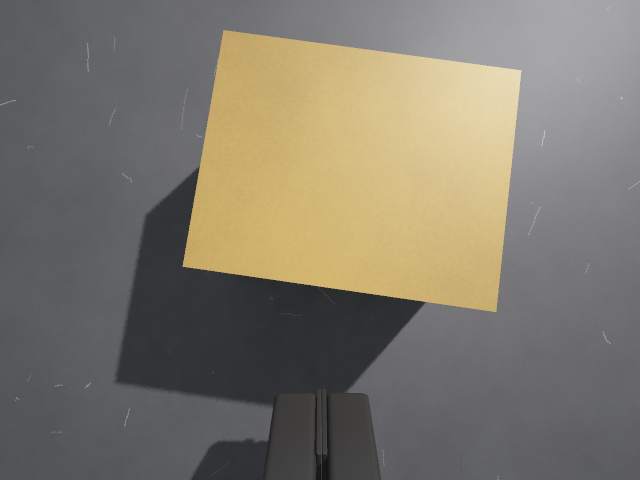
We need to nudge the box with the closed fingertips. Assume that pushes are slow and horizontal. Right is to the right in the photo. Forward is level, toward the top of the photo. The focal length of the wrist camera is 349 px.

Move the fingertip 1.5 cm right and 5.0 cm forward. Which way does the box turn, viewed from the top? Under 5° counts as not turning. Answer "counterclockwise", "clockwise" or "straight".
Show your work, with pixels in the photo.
The push goes from [321, 417] to [369, 247].
In the photo, it goes mostly up.
The center of mass is at [347, 188].
The push's line passes right of the center of mass.
Pushing up, right of the center of mass, turns it counterclockwise.
Answer: counterclockwise

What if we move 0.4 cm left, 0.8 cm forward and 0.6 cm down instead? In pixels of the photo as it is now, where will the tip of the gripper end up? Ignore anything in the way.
[307, 383]

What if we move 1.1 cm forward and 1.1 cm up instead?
[320, 392]

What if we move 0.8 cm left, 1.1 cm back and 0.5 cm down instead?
[296, 446]
